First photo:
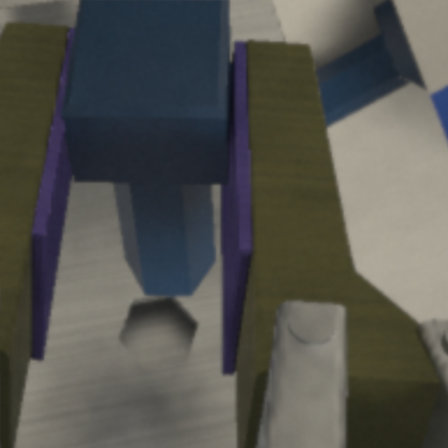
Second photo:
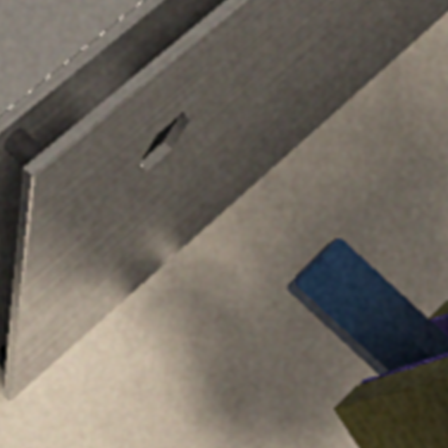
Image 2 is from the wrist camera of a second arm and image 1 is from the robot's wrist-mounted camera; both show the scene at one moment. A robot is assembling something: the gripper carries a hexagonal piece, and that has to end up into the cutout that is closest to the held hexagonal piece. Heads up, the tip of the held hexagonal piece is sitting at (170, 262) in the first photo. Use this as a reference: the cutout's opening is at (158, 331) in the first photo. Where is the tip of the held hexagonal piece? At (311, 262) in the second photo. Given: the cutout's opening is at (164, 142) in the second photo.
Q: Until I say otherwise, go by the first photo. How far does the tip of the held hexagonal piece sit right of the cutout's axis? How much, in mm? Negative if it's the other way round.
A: 0.5
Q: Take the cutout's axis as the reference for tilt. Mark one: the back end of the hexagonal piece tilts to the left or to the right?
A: left
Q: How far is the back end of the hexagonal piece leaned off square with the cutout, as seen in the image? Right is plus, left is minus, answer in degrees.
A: -7.1°
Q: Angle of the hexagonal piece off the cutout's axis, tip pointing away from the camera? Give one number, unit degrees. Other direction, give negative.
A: -9.4
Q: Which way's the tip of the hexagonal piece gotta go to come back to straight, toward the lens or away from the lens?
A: Away
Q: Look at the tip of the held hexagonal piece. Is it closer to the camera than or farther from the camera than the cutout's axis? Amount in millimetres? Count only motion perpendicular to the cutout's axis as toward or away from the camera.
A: Closer, 1.1 mm
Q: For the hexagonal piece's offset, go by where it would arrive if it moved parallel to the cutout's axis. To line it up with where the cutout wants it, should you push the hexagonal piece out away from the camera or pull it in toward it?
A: Push out
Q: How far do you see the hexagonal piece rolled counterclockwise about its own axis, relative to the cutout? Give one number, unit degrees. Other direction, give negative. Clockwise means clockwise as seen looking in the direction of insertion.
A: -15.1
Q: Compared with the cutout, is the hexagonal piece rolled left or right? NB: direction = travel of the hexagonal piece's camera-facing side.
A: Left
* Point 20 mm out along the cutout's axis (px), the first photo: (163, 293)
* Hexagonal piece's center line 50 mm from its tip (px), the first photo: (148, 51)
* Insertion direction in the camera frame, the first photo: [-0.04, 0.59, 0.81]
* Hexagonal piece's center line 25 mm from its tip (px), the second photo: (409, 353)
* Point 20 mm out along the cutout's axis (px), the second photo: (239, 205)
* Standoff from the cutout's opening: 37.8 mm
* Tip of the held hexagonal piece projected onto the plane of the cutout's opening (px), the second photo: (165, 138)
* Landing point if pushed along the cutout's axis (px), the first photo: (160, 337)
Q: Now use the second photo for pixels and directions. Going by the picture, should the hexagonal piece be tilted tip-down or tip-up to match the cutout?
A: tip-down
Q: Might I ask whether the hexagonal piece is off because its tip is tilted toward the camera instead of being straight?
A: Yes
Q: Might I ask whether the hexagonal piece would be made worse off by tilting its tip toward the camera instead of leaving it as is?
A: Yes
